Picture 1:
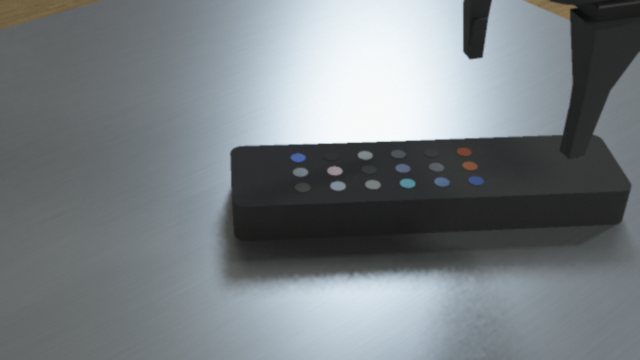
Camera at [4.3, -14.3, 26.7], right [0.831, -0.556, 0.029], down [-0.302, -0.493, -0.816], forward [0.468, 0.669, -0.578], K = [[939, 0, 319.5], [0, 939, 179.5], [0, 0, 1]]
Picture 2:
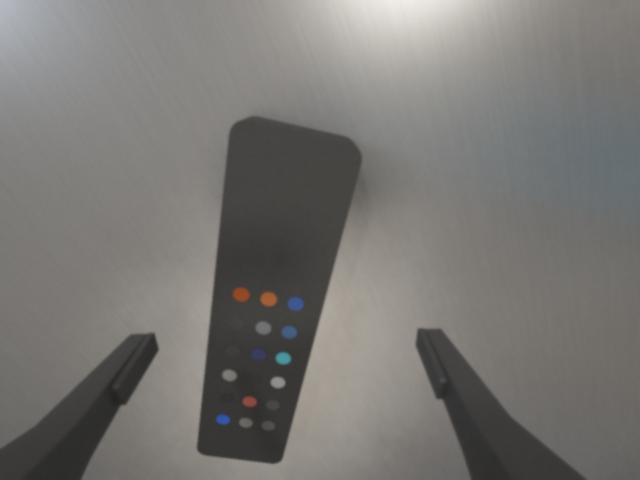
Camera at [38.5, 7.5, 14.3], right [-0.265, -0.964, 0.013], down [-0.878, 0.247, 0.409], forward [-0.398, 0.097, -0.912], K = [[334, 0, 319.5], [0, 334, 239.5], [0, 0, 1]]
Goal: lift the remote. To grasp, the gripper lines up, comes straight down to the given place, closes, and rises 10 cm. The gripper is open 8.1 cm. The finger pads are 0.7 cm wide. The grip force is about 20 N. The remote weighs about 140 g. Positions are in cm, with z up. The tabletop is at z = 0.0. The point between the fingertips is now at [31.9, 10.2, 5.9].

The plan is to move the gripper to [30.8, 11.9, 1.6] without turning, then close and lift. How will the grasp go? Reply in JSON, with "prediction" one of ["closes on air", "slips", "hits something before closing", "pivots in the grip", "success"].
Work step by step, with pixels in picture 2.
Open fingertips: [176, 301] and [356, 298]
Their height above the table: 1.6 cm
Way in: clear.
The fingers overlap it by 0.4 cm from their tips.
Width at the pads: 5.0 cm
Once gripped, the pads press on it about 10° from head-on.
Weight: about 140 g
Center of mass: [265, 321], 1.8 cm horizontally from the middle of where it's gripped
The pads can hold that.
Answer: {"prediction": "success"}

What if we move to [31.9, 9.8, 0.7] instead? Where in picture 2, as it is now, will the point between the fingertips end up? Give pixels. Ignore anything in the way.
[304, 258]

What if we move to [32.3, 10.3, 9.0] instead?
[266, 416]

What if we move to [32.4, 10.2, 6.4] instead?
[280, 335]

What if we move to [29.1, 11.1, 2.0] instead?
[294, 330]

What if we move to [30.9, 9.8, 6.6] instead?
[308, 375]

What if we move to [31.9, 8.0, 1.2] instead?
[343, 253]

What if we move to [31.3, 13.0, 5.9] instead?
[212, 371]
